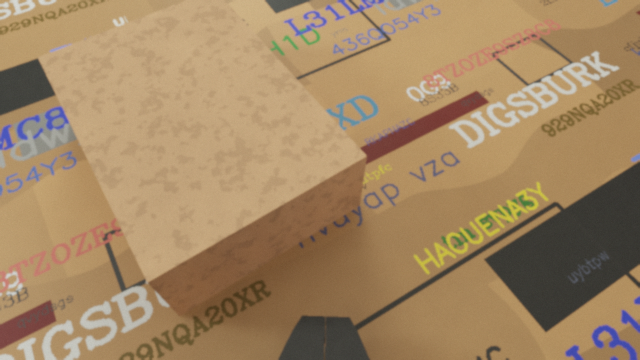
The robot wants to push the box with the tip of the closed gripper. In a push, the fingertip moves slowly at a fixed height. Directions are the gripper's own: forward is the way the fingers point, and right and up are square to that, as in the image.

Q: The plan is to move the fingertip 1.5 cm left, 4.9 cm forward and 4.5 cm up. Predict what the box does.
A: It slides, and turns counterclockwise by about 20° (seen from above).
